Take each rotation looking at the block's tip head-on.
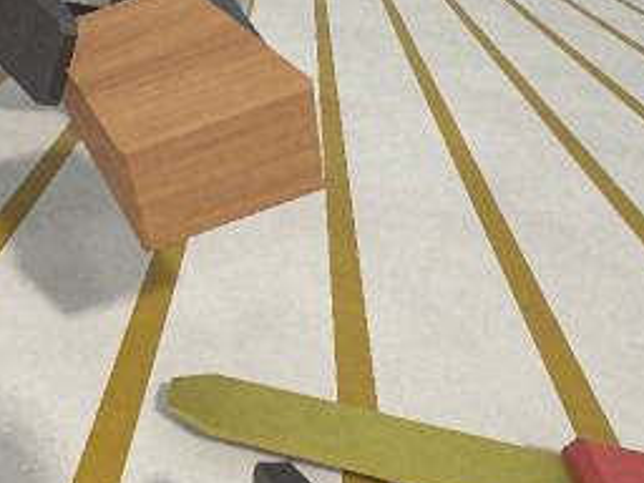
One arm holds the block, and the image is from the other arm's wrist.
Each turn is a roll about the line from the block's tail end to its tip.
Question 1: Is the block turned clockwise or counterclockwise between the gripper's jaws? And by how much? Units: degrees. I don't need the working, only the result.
29° counterclockwise
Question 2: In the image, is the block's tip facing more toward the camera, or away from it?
toward
